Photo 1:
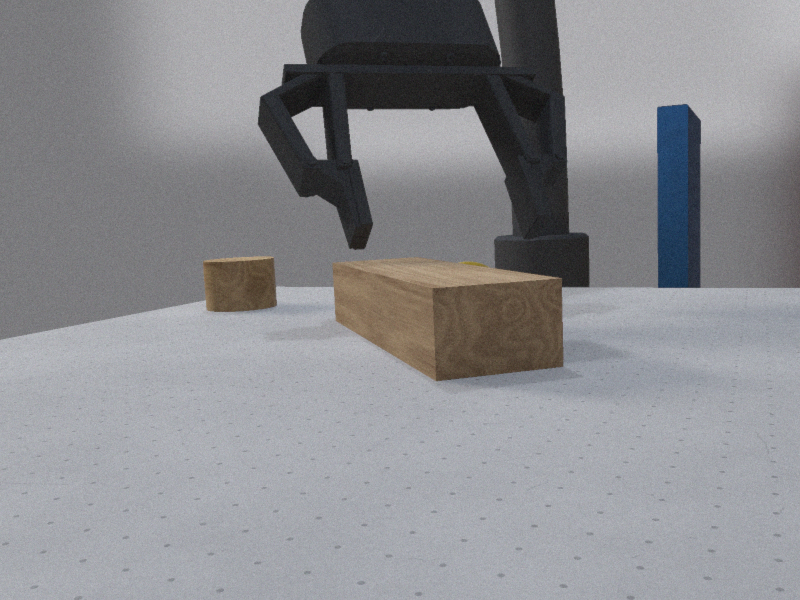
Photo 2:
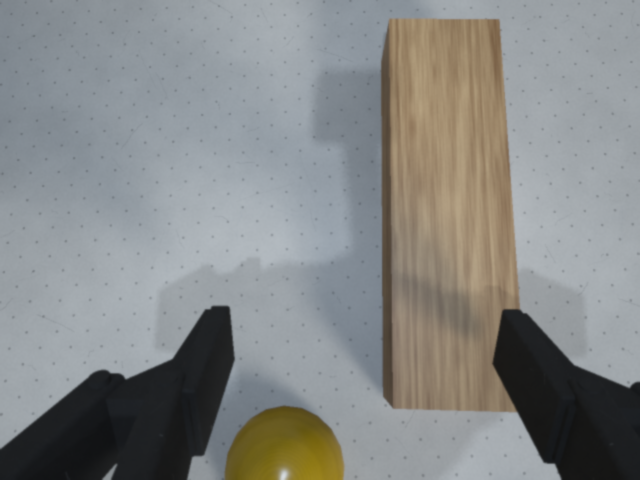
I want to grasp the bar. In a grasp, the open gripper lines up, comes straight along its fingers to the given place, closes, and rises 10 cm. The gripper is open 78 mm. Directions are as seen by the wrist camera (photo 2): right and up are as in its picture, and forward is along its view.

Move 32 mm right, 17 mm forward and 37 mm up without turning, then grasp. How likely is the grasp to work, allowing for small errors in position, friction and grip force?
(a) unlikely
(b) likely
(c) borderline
c
